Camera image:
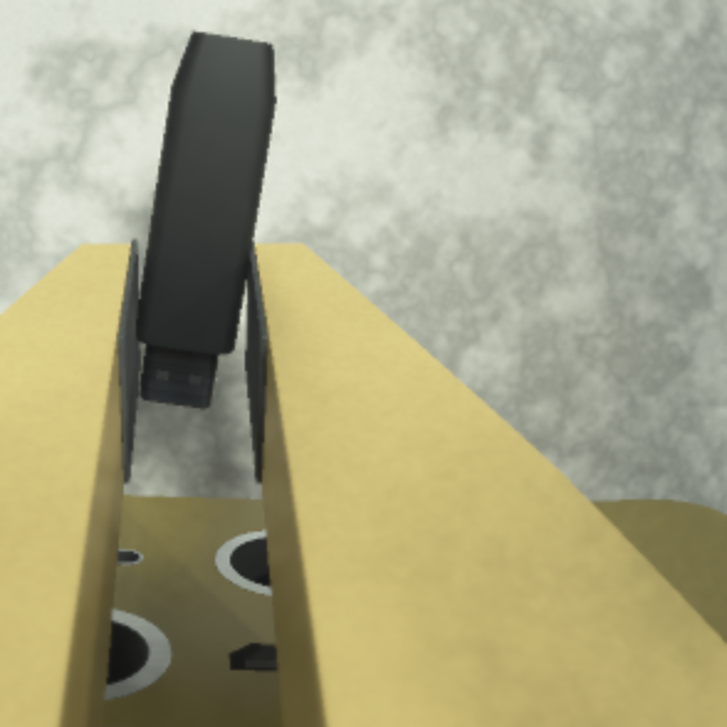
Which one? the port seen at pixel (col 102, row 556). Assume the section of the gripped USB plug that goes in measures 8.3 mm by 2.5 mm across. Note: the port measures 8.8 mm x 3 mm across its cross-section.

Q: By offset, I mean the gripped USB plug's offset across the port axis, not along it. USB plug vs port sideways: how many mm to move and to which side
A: 8.0 mm, left
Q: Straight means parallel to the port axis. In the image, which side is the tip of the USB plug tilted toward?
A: Left
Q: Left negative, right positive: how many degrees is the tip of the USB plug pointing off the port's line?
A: -7°
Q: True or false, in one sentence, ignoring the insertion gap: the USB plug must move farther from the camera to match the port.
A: False, it must not move farther from the camera.
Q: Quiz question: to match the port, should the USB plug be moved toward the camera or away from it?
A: Toward it
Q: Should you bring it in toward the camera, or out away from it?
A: In toward the camera
